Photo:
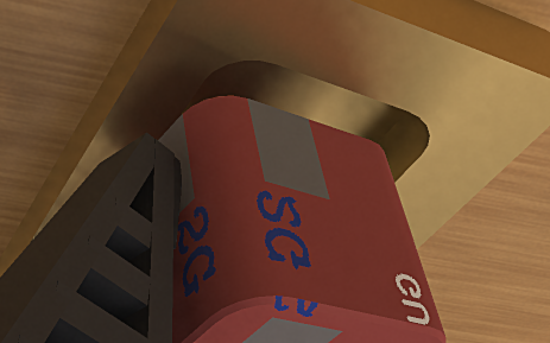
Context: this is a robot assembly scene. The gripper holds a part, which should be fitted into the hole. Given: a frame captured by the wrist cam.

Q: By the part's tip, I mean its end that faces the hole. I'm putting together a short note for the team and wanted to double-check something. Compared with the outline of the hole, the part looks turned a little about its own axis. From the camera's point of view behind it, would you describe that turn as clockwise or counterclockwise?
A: Clockwise
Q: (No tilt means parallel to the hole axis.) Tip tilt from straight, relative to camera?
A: 3° toward the camera.
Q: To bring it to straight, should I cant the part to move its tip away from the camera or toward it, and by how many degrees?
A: Tip away from the camera, 3°
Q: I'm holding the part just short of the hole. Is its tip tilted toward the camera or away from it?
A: Toward the camera.
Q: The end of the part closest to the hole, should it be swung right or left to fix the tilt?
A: It should be swung right.
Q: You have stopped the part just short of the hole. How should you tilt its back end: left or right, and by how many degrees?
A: Left, 9°
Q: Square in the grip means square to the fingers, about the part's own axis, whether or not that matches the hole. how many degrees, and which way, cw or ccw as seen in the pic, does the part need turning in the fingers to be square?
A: 15° cw
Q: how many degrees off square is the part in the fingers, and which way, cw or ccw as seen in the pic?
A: 15° ccw
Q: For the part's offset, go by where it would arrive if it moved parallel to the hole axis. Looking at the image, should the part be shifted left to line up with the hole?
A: No
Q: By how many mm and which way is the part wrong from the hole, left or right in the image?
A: 6.4 mm left
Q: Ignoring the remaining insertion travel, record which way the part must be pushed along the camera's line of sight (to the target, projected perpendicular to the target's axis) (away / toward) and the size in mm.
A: Away, 2.2 mm
